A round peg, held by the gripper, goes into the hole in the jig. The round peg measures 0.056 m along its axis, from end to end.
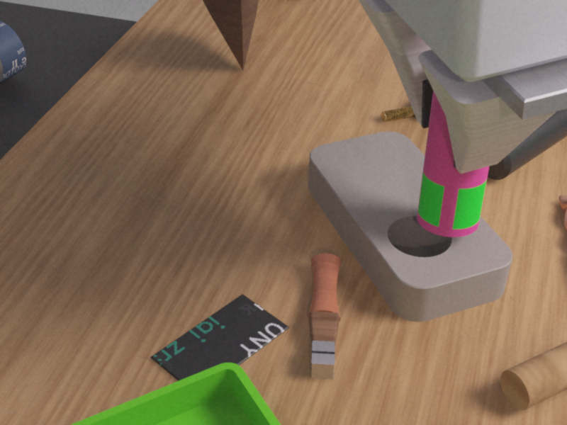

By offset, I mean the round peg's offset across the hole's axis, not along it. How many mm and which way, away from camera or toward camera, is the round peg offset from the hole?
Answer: 4.6 mm away from the camera.
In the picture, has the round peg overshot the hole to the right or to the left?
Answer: It has overshot to the right.
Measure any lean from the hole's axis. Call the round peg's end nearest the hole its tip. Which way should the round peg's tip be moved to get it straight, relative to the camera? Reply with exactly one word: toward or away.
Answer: away
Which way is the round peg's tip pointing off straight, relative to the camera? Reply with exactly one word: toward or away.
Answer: toward
